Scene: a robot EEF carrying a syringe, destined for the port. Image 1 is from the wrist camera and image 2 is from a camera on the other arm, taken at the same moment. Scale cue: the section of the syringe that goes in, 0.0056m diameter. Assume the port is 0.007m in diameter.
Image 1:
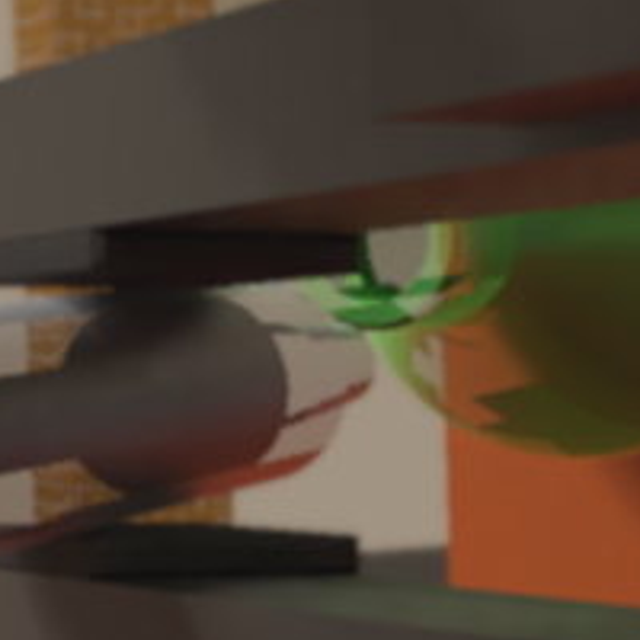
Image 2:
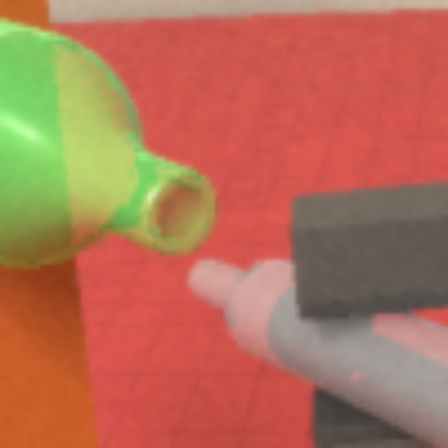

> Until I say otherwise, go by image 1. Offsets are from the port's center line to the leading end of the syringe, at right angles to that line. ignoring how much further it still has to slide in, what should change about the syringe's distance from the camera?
make it closer

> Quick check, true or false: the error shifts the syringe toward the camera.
False
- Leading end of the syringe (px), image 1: (338, 364)
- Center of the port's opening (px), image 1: (369, 240)
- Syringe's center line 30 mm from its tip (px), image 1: (93, 408)
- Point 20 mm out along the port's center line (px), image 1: (223, 253)
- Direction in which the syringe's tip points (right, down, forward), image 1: [0.54, -0.08, 0.84]
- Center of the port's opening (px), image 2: (182, 214)
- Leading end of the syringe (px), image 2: (204, 278)
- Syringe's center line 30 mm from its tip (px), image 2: (373, 355)
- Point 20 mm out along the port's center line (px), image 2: (287, 257)
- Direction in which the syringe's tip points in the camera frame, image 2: [-0.58, -0.26, 0.77]
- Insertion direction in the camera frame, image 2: [-0.58, -0.26, 0.77]
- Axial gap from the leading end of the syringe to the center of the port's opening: 0.42 cm
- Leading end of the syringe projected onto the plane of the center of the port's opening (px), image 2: (184, 268)
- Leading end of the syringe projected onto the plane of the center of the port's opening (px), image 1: (366, 358)

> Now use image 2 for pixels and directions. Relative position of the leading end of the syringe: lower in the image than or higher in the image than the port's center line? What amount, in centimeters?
Lower, 0.58 cm
